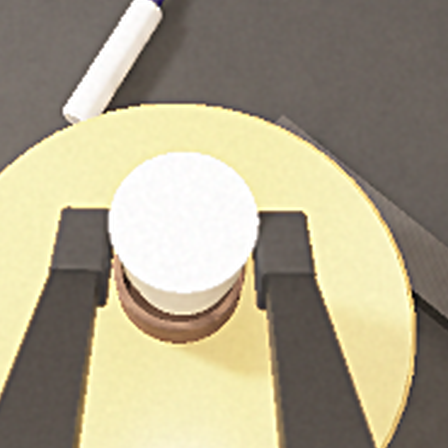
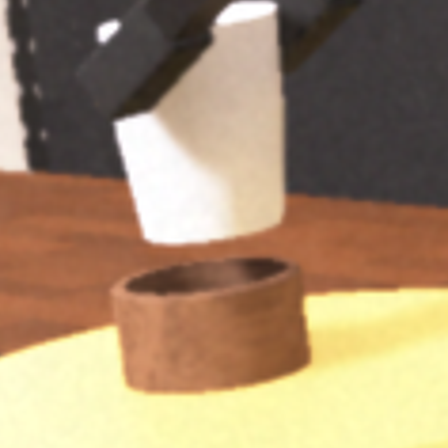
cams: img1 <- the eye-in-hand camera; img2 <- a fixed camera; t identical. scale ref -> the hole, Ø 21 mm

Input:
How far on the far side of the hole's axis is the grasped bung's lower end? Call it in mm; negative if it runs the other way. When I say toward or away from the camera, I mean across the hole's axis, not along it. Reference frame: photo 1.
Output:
-2

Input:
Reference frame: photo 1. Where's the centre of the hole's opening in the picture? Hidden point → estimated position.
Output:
[179, 266]

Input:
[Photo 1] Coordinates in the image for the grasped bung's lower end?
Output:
[182, 267]

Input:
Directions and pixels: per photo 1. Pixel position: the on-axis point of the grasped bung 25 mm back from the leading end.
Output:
[183, 223]

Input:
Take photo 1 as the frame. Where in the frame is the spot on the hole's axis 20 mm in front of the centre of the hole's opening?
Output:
[179, 233]

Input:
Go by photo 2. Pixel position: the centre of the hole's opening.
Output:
[205, 276]

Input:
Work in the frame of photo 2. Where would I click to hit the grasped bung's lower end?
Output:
[213, 227]

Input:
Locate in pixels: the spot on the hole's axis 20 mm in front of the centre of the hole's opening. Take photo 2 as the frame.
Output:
[185, 120]

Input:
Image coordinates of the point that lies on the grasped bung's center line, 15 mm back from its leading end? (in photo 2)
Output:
[198, 110]

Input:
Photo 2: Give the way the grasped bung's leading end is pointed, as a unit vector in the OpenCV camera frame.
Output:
[0.14, 0.97, 0.22]

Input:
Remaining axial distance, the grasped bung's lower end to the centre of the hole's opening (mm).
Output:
6 mm

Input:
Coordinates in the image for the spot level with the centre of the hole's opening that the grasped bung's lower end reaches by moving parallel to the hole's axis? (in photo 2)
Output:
[219, 275]

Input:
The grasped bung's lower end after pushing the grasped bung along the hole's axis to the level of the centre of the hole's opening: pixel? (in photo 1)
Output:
[182, 276]
